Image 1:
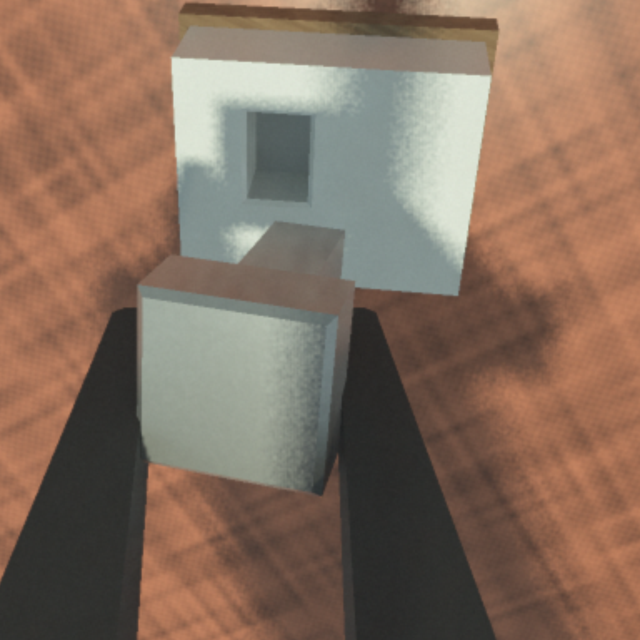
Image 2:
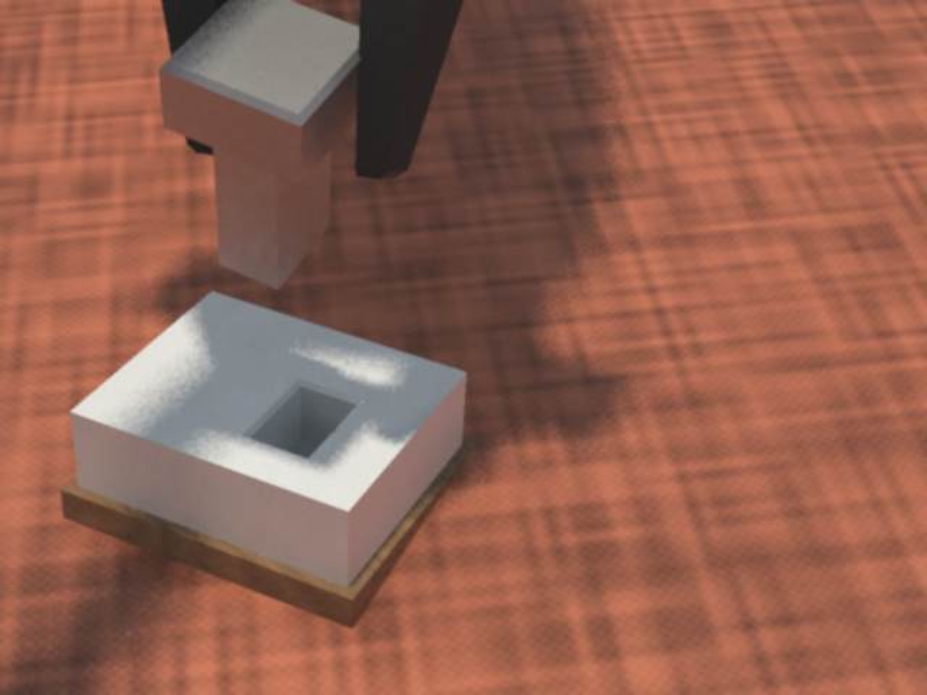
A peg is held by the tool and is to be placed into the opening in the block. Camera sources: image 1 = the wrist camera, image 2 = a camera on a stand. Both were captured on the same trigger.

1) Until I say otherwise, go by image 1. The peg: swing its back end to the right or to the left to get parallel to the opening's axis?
right

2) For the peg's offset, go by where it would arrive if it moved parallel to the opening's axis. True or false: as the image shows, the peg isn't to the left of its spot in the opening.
True

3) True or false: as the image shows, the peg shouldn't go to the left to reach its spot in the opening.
False

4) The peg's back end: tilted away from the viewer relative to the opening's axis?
no

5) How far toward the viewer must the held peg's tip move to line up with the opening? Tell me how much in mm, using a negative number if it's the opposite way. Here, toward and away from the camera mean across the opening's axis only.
+3.4

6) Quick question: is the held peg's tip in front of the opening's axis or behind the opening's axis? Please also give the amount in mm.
behind, 3.4 mm
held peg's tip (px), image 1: (306, 276)
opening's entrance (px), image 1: (277, 160)
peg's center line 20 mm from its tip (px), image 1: (273, 328)
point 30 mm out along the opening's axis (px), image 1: (252, 251)
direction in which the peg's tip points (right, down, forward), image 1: [0.25, -0.35, 0.90]
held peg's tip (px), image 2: (275, 245)
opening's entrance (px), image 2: (304, 417)
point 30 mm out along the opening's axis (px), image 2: (303, 262)
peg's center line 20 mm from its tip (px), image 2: (273, 151)
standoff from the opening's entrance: 28.3 mm
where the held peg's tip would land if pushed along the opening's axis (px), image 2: (277, 388)
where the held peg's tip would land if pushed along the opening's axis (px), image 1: (321, 188)
